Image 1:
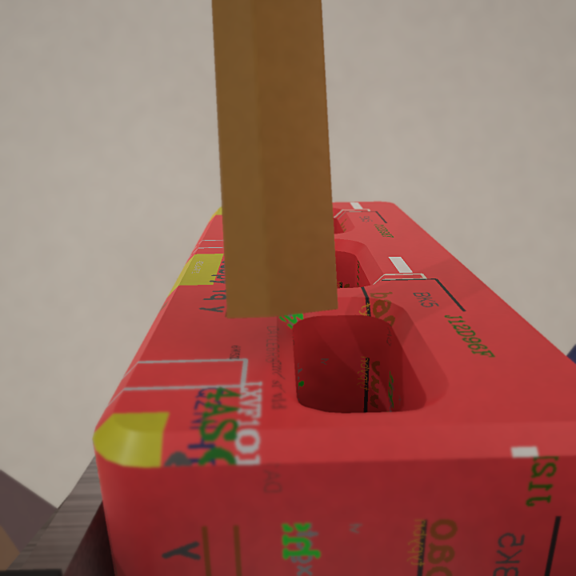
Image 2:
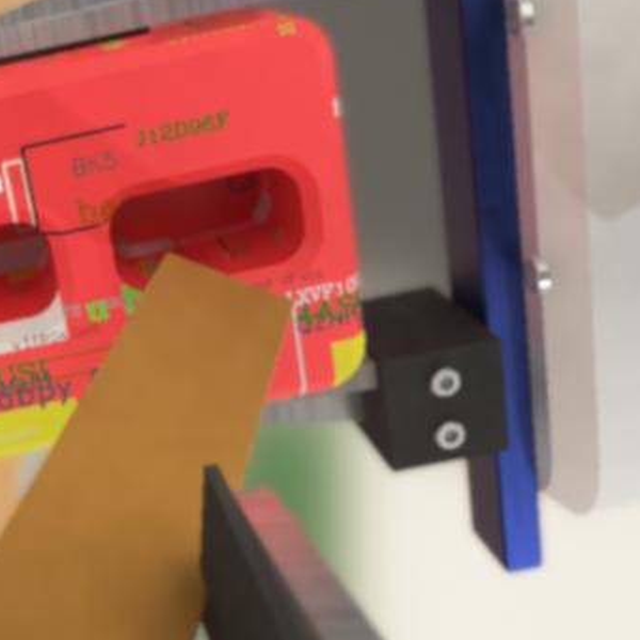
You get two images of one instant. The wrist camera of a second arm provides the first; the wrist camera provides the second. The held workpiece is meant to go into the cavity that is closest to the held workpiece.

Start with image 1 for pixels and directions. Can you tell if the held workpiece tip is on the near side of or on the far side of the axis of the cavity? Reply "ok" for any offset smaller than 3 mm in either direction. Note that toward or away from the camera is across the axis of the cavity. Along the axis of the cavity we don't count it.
ok
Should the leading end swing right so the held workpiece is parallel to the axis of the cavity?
No
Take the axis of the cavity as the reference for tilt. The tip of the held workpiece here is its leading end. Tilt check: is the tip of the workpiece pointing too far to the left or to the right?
right
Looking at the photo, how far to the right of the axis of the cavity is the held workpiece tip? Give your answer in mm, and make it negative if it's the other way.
-7
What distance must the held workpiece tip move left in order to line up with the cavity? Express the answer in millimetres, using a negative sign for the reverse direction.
-7
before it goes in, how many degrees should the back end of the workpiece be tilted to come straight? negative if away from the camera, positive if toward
+21°
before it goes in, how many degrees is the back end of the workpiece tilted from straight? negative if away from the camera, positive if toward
-21°
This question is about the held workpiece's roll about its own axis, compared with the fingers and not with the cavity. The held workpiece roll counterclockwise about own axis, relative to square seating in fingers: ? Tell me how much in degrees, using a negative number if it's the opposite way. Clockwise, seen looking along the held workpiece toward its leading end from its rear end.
-17
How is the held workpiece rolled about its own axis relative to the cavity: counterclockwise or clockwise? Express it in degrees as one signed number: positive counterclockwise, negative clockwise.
-29
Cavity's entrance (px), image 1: [350, 342]
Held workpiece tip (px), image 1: [288, 313]
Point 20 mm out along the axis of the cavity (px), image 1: [355, 157]
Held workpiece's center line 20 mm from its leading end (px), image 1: [279, 130]
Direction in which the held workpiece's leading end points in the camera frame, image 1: [0.05, 1.00, -0.02]
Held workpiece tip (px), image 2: [223, 293]
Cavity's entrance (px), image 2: [210, 234]
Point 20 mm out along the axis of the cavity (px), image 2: [245, 276]
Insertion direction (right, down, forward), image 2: [-0.04, -0.34, 0.94]
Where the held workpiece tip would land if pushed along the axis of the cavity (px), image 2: [217, 286]
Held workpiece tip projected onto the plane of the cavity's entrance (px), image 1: [289, 343]
